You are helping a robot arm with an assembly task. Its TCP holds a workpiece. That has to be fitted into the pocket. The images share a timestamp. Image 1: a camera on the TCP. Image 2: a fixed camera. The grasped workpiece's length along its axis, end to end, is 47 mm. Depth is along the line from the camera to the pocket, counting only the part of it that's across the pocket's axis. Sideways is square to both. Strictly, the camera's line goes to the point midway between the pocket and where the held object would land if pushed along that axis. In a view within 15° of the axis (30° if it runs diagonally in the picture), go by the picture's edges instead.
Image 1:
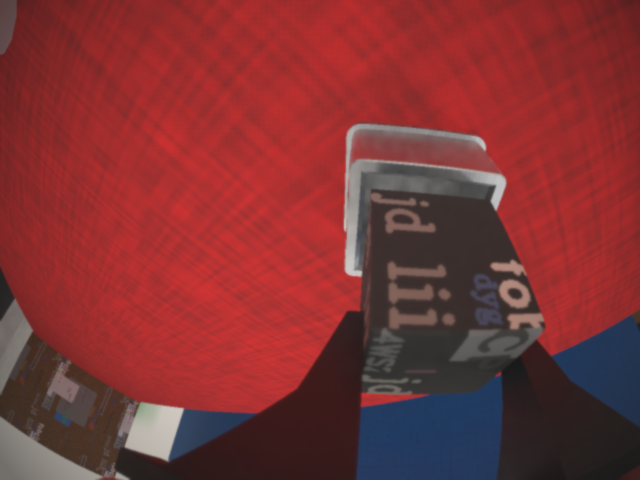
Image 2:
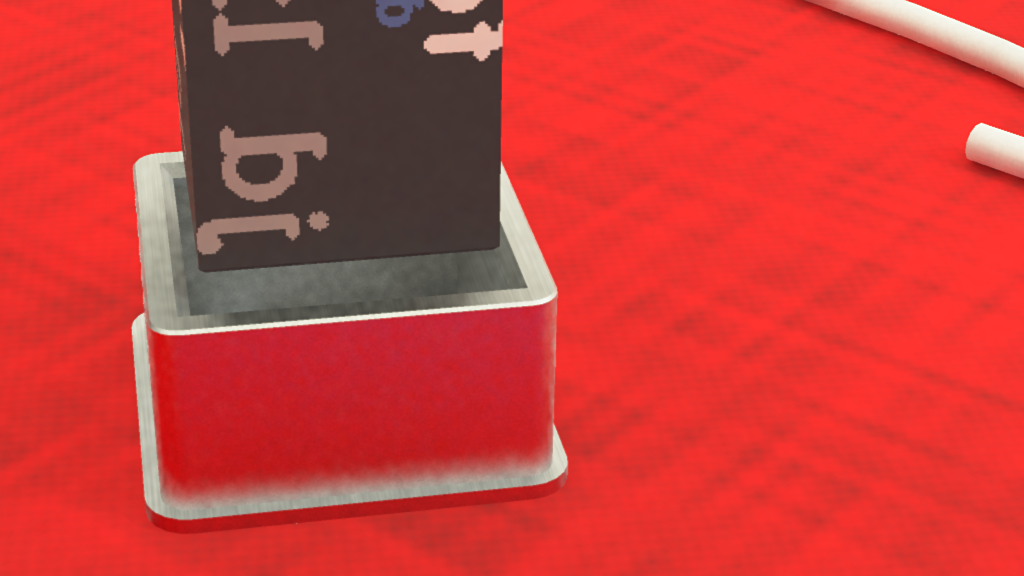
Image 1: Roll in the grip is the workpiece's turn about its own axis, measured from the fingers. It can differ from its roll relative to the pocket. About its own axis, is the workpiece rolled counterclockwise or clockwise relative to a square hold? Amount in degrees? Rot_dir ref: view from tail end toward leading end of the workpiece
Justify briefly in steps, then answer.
Across its leading end, its midline runs from (368, 235) to (469, 243)
Square in the fingers, that would run from (368, 235) to (469, 243)
So it's rolled about 0°
Answer: 0 deg
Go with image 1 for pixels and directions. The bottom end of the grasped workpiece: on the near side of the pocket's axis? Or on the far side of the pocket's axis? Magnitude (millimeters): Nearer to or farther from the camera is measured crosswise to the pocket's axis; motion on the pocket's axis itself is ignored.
0.0 mm
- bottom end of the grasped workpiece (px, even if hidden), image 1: (421, 239)
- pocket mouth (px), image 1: (419, 232)
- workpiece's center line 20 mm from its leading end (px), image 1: (429, 286)
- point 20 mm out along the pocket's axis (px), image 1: (427, 276)
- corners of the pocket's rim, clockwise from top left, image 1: (366, 176), (490, 188), (456, 273), (358, 267)
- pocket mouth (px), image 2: (334, 222)
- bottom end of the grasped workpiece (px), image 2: (333, 197)
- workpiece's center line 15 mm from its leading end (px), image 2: (330, 94)
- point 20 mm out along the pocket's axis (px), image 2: (329, 85)
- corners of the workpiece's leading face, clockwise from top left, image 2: (187, 148), (445, 131), (492, 249), (205, 272)
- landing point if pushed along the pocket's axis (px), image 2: (334, 222)
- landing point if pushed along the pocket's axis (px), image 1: (419, 232)
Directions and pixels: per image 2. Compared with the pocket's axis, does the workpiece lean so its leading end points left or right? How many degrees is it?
0 deg
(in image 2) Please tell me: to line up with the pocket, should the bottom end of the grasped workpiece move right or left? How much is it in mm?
0.0 mm
